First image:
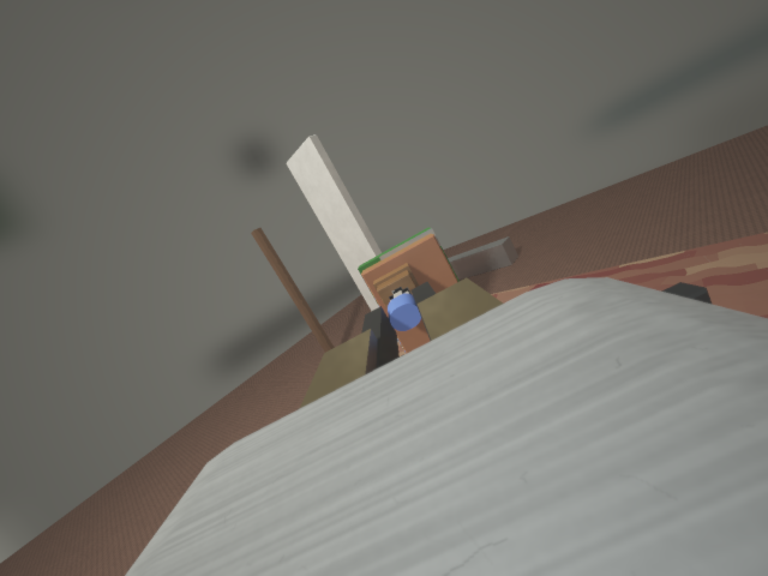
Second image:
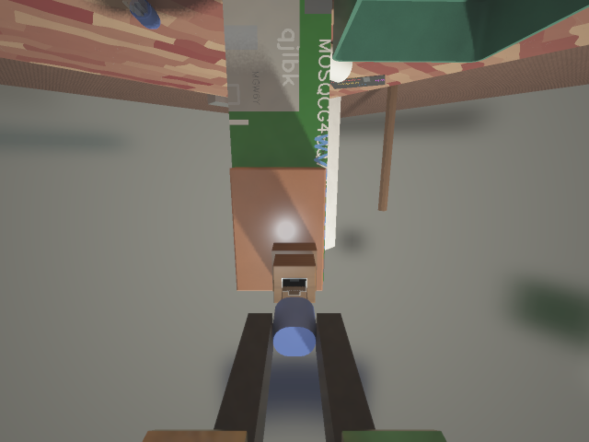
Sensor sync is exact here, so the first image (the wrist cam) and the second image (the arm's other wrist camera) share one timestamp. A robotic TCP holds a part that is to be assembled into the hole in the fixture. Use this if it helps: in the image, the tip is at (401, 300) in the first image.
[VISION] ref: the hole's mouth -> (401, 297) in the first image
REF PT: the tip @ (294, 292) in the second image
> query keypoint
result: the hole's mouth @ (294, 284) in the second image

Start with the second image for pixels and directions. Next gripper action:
It's lined up and straight, so push it straight in.

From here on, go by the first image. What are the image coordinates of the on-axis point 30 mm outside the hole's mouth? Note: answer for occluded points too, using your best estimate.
(404, 310)

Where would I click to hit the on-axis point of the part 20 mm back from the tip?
(403, 309)

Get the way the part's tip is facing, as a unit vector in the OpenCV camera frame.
[0.00, -0.20, 0.98]

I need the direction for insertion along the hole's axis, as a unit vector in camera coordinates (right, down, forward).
[0.00, -0.20, 0.98]

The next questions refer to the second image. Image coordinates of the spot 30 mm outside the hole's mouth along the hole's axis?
(294, 321)

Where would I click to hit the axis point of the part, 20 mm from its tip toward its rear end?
(294, 317)

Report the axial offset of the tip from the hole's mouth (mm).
7.6

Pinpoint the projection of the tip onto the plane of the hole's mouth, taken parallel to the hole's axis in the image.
(294, 285)

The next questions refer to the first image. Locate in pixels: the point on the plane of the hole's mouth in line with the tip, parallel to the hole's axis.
(401, 297)

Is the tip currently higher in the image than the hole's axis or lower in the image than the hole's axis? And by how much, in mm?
0.0 mm
